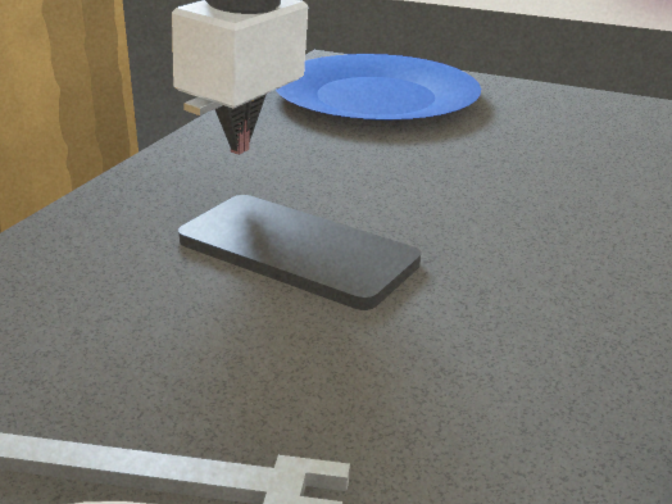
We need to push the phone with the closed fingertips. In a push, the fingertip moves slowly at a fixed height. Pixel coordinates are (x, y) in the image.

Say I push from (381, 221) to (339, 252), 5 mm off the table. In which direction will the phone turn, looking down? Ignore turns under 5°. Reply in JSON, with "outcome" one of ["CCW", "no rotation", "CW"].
{"outcome": "CW"}
